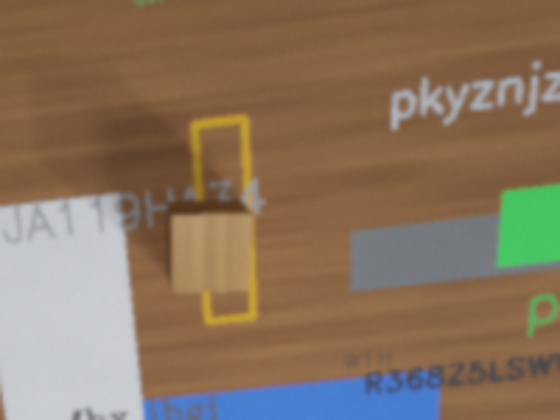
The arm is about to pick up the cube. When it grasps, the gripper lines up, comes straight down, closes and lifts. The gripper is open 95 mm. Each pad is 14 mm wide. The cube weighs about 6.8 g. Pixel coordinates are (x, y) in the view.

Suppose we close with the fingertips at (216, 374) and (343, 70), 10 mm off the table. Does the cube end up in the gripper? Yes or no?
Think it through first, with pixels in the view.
Way in: clear.
The fingers overlap it by 12 mm from their tips.
They only catch its edge, so the first finger pushes it aside.
Answer: No
